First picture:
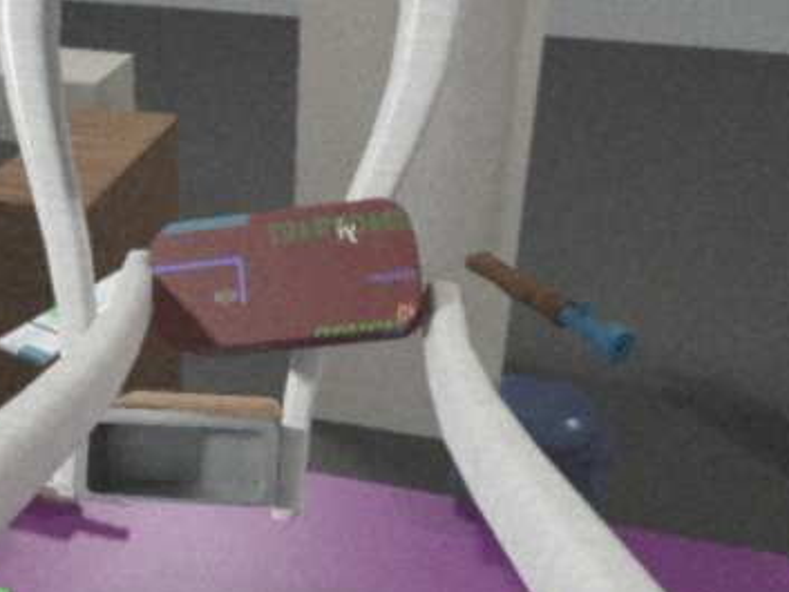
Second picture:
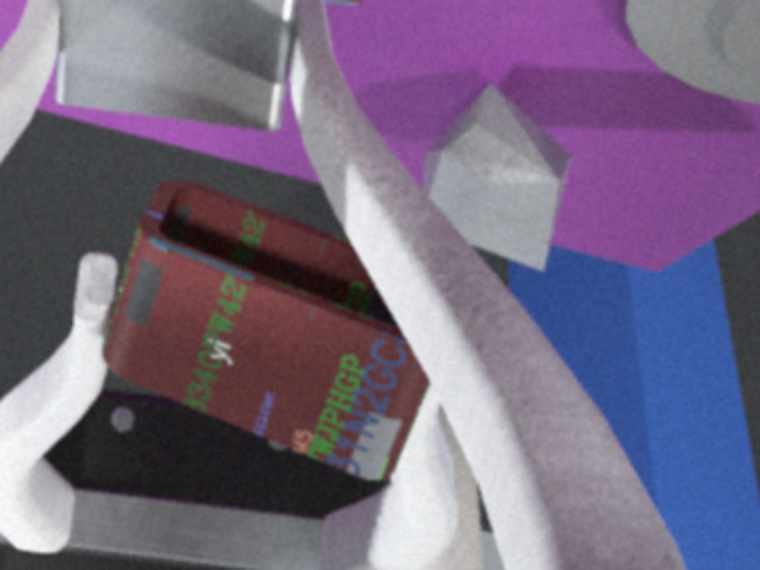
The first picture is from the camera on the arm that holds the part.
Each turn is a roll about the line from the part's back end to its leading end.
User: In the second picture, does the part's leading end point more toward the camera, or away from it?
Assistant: toward

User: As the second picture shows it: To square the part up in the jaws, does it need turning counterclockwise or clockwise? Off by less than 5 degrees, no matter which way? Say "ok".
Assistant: counterclockwise
